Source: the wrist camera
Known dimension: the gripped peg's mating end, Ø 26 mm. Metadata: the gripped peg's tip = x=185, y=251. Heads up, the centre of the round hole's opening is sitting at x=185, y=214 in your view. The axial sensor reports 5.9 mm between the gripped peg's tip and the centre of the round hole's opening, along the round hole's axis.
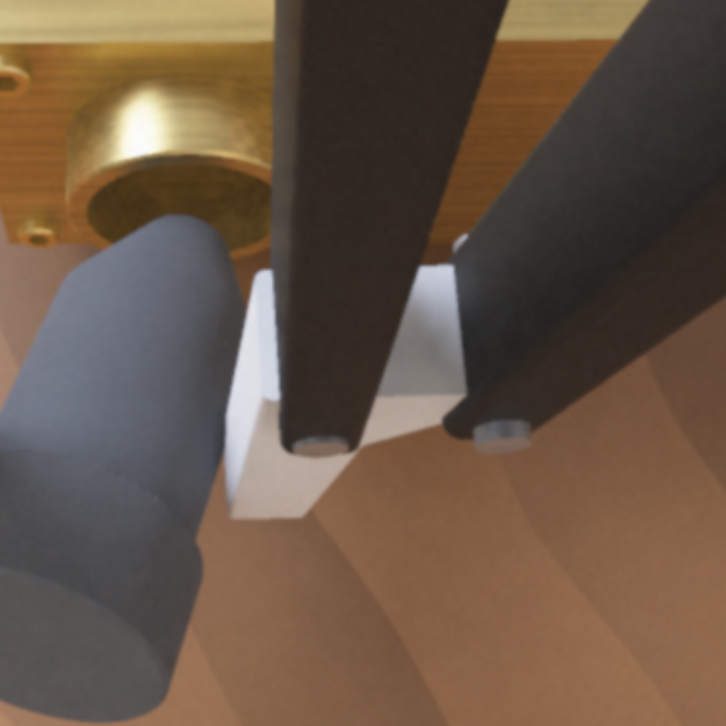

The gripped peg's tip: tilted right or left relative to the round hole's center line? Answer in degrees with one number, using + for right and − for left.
15
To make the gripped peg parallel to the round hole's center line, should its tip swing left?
Yes
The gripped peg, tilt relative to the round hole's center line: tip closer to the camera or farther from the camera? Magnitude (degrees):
23 degrees farther
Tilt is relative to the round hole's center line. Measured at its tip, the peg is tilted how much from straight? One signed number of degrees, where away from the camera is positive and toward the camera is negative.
+23°
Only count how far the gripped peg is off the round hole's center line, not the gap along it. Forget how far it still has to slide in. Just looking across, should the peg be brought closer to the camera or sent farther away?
farther away
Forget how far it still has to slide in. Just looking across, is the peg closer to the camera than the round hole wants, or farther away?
closer
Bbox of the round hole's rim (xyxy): [86, 164, 284, 257]
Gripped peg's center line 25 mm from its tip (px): x=132, y=386
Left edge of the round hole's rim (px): x=86, y=216
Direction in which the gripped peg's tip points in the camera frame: [0.28, -0.76, 0.58]
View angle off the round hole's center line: 63 degrees
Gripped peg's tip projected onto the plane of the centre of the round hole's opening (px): x=185, y=211
